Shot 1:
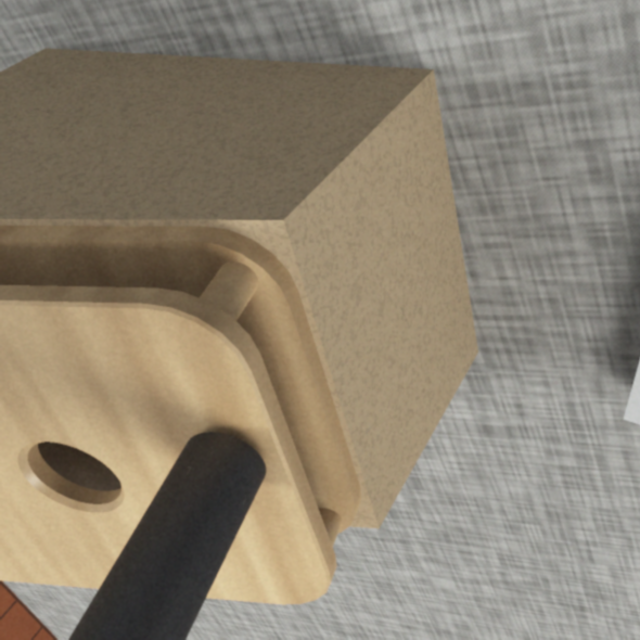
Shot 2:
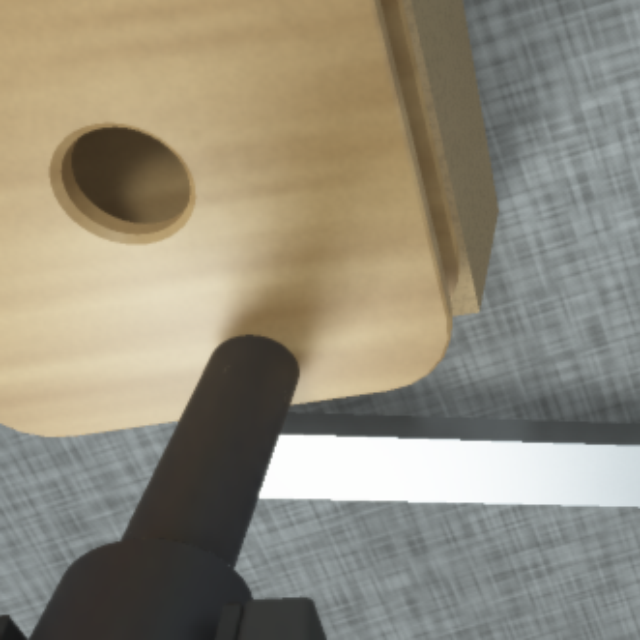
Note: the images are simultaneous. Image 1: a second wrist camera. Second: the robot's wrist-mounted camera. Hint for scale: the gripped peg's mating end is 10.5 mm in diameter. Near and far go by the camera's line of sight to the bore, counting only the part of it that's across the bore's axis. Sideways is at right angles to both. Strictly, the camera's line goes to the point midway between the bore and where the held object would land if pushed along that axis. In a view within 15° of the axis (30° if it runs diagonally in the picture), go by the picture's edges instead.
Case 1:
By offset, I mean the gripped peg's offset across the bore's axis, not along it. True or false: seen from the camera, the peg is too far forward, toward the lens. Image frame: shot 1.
True
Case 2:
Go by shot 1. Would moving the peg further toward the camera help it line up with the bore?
No
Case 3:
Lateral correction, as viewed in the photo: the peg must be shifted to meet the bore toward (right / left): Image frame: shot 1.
Left
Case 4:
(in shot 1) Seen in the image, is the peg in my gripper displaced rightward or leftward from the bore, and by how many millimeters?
Rightward, 15 mm
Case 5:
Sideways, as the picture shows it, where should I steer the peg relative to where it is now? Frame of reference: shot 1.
Further left
